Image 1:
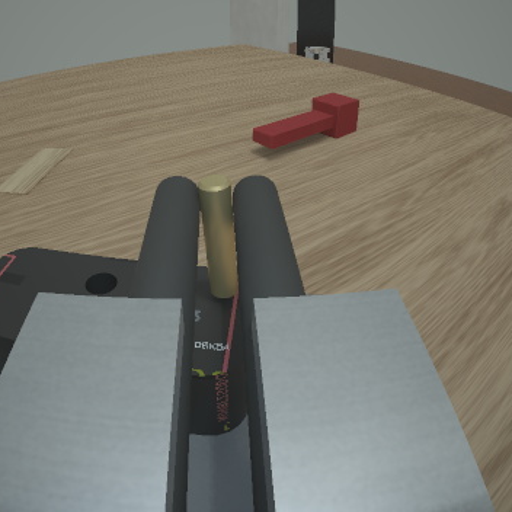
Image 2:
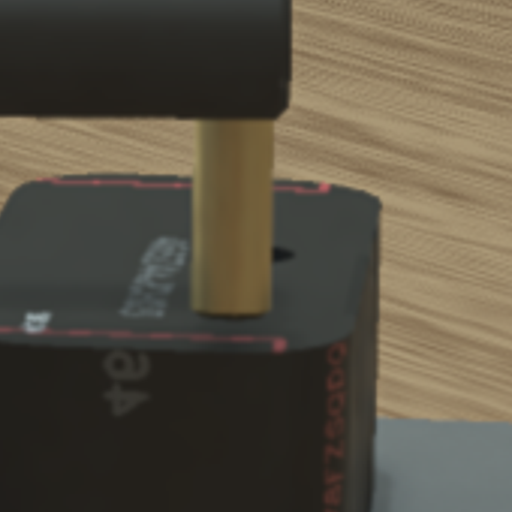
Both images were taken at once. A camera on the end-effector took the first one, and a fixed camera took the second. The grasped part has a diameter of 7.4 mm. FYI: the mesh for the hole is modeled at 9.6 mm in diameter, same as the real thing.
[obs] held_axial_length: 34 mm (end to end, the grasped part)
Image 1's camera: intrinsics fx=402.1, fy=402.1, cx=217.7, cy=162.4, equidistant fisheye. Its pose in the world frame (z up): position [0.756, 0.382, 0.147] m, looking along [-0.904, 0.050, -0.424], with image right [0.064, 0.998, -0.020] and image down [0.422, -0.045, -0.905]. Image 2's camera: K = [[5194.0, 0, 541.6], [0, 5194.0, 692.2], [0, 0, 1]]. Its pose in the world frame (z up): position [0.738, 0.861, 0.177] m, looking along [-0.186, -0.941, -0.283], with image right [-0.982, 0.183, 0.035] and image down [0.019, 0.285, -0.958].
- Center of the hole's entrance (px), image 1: [101, 283]
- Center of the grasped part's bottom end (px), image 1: [224, 290]
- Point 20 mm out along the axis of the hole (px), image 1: [87, 226]
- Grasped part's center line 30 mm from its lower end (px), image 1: [215, 194]
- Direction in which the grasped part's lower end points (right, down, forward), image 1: [0.08, 0.90, 0.42]
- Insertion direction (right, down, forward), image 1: [0.02, 0.91, 0.42]
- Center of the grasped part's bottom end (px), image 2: [230, 315]
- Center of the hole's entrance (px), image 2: [247, 253]
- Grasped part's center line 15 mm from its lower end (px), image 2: [233, 155]
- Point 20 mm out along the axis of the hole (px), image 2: [251, 55]
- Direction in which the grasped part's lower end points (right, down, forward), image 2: [-0.03, 0.97, 0.22]
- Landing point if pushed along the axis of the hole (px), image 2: [230, 331]
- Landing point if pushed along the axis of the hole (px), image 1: [224, 294]

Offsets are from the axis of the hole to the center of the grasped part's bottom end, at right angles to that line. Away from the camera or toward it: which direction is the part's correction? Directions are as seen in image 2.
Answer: Away from the camera.

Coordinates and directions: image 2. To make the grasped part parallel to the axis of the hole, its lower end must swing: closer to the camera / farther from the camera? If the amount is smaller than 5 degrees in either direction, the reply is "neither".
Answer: neither

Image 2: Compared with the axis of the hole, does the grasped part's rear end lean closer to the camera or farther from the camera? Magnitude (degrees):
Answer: Farther, 4 degrees

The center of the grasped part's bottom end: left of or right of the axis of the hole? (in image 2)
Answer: Left

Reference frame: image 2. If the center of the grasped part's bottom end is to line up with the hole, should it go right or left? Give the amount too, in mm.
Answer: Right, 2 mm

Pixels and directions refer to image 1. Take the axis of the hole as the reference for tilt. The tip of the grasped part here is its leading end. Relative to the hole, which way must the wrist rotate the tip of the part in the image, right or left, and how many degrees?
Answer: Left, 3 degrees

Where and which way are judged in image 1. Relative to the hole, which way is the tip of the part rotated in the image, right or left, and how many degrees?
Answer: Right, 3 degrees

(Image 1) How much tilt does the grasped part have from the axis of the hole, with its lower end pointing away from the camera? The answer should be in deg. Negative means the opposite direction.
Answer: -1
